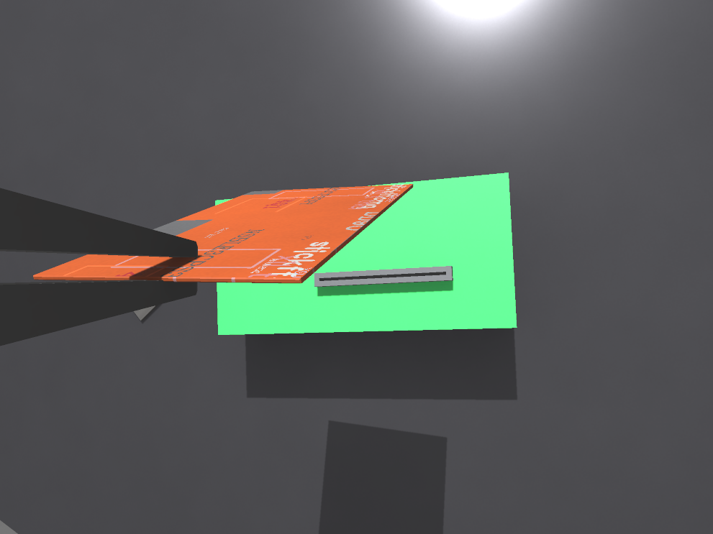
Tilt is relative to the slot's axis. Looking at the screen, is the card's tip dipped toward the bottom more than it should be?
No
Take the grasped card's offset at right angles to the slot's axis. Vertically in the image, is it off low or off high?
High
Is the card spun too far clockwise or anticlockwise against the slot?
clockwise
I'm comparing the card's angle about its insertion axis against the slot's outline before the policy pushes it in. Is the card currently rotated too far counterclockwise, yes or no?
No.
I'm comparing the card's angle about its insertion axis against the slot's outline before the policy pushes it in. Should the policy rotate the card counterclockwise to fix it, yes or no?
Yes.
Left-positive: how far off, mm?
3.6 mm
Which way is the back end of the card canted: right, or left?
It's canted left.
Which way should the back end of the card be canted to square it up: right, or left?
It should be canted right.
